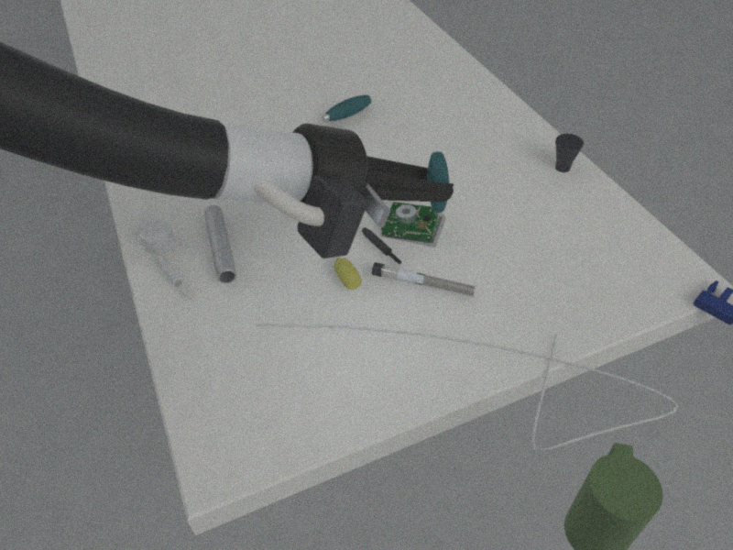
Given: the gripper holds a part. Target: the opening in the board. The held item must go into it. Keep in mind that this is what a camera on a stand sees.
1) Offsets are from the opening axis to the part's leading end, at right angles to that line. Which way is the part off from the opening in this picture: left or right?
right
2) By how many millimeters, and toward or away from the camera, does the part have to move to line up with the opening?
14 mm away from the camera.
